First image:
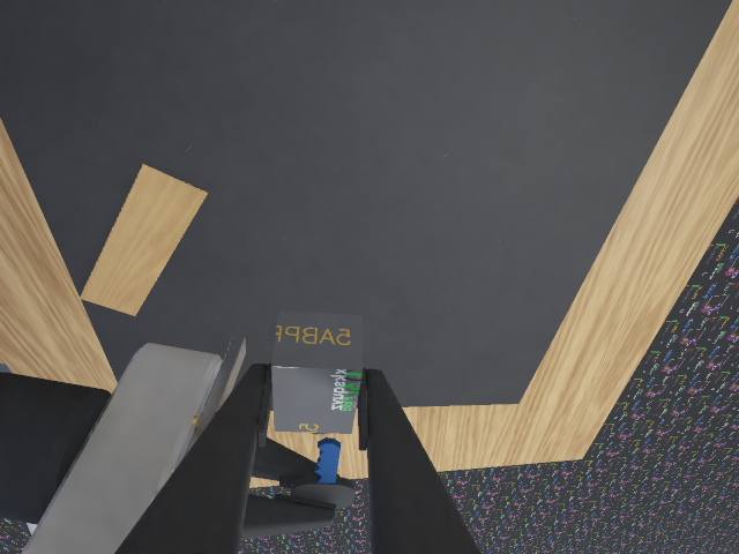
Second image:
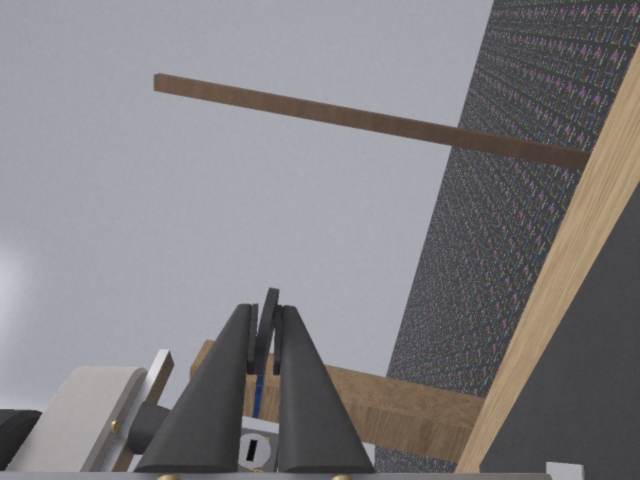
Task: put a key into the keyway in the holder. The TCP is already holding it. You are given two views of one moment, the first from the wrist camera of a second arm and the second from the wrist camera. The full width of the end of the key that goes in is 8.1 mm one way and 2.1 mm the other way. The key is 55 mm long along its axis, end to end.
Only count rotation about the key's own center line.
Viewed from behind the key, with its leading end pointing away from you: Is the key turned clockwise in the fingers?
yes

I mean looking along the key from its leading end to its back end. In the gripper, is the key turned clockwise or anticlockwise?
anticlockwise

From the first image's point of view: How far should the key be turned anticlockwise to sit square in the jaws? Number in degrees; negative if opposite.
-8

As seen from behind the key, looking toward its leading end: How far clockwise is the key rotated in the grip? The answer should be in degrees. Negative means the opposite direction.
8
